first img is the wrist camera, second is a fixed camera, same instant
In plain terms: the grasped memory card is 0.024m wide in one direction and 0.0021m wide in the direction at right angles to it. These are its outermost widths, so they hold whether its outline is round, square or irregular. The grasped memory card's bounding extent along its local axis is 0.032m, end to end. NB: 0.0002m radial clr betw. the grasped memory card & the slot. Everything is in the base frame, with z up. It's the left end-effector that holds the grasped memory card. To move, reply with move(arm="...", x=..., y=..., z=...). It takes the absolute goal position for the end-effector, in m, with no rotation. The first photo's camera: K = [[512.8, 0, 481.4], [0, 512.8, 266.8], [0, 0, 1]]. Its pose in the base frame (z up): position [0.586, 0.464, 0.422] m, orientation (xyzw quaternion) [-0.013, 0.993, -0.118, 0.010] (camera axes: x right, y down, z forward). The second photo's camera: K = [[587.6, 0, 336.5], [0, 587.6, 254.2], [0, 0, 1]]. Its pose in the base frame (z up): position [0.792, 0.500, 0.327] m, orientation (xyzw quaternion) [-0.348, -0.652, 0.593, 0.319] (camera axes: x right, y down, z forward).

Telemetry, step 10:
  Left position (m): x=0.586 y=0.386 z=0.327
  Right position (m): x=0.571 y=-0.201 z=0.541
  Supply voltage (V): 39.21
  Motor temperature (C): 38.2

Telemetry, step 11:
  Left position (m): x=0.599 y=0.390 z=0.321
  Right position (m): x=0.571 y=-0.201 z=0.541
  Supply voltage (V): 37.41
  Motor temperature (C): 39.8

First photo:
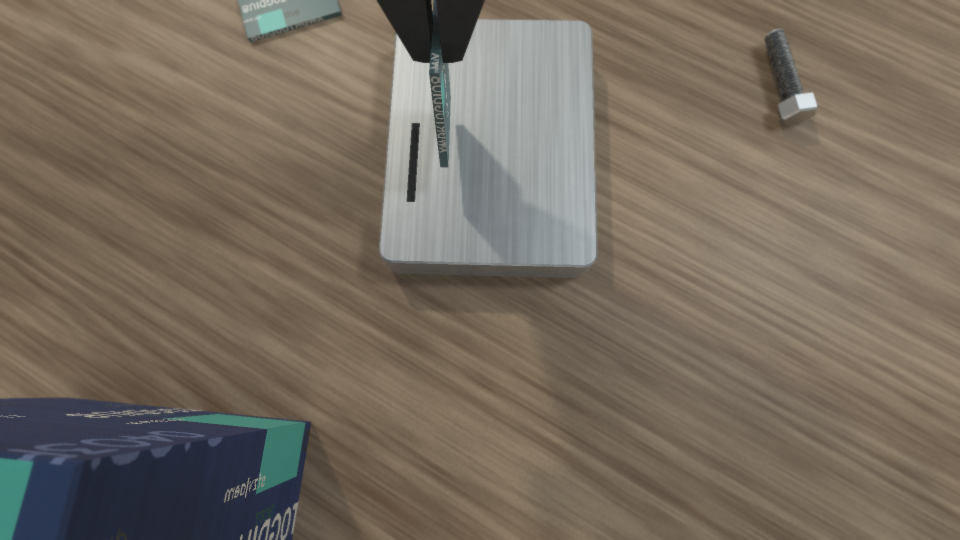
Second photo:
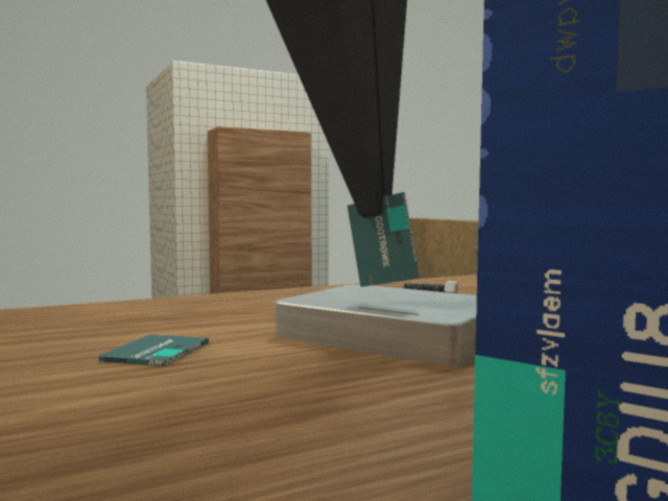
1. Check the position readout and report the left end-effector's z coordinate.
0.321
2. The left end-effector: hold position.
move(arm="left", x=0.599, y=0.390, z=0.321)
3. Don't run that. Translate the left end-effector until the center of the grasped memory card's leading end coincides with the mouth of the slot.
move(arm="left", x=0.609, y=0.395, z=0.312)
